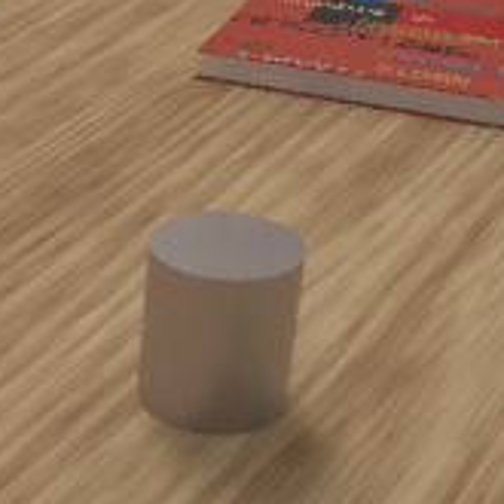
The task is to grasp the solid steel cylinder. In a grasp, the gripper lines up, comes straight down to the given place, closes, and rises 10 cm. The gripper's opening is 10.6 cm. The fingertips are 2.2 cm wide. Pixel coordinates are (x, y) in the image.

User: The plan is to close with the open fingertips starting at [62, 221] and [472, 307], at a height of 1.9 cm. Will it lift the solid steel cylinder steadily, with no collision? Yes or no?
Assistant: No
